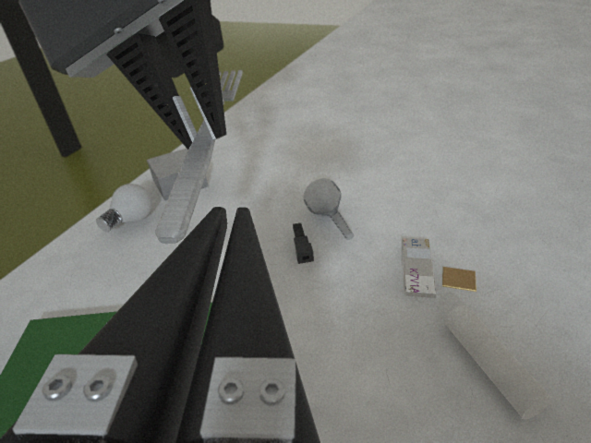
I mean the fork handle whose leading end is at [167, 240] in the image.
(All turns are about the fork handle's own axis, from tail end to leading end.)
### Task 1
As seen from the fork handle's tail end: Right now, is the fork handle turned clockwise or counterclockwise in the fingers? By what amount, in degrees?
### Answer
counterclockwise, 24 degrees

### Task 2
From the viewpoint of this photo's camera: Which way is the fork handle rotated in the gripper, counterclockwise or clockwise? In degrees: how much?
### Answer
clockwise, 24 degrees

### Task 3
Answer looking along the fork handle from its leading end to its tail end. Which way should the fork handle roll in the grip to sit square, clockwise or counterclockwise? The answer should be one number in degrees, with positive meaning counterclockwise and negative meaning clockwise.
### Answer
24
